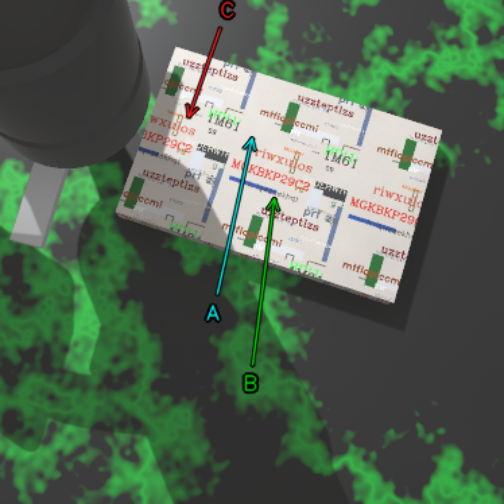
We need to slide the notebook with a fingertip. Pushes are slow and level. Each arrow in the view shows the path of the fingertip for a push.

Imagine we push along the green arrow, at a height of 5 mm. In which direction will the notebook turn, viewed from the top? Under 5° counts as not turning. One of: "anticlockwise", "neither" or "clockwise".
neither
